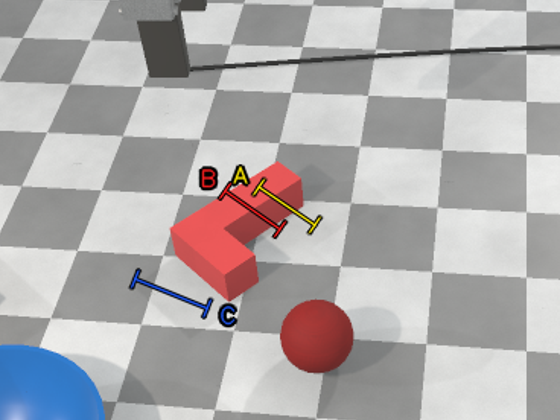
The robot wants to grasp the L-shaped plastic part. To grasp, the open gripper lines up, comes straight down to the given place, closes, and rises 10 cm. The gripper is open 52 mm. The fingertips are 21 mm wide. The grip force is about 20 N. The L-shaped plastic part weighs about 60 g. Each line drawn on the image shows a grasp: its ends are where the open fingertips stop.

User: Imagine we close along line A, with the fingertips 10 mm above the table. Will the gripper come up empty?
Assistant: No
